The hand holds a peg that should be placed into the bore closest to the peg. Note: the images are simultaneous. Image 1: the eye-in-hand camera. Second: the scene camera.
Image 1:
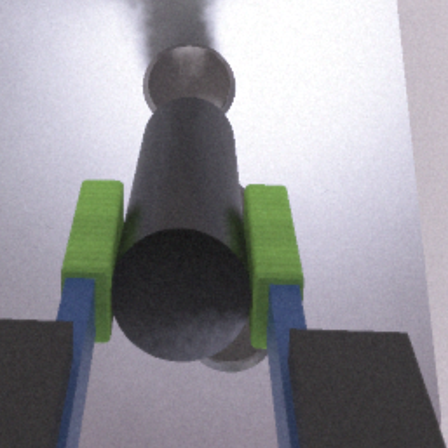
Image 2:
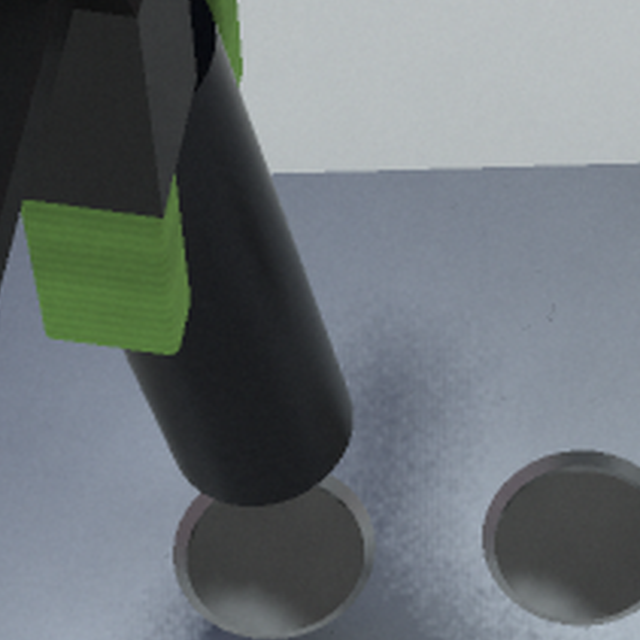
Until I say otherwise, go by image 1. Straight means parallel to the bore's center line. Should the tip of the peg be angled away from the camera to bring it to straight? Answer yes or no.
no

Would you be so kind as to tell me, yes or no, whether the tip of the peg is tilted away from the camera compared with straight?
Yes

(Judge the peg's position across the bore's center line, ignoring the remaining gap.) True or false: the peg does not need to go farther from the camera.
True

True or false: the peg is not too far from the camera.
False

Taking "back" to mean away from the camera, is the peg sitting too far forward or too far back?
too far back
